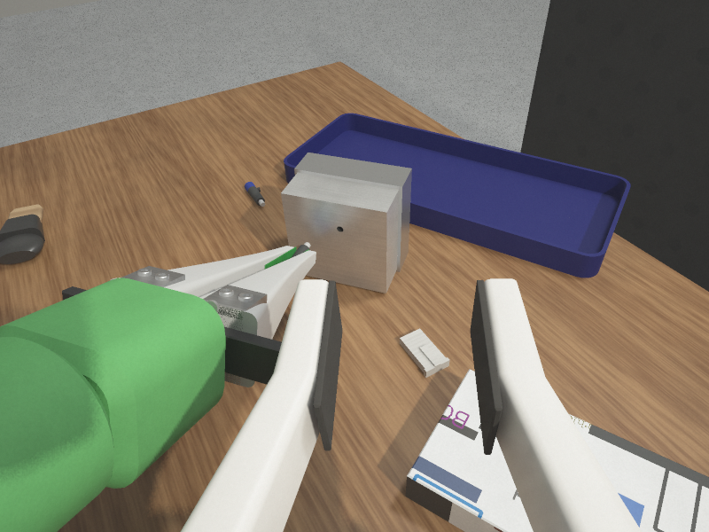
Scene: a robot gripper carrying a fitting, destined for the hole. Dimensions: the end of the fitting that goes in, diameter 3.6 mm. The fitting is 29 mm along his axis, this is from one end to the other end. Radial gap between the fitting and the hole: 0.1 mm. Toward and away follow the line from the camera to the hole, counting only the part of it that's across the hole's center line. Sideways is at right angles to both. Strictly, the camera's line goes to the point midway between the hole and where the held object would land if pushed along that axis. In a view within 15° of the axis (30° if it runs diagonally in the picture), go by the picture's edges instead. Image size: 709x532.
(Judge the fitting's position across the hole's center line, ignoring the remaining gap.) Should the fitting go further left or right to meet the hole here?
right
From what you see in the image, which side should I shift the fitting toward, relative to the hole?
The right
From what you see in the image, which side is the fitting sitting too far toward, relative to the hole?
The left
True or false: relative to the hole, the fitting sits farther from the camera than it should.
True
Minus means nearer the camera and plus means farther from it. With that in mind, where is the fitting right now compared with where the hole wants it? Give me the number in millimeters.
+18.2 mm
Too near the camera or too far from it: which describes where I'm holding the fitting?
Too far from it.
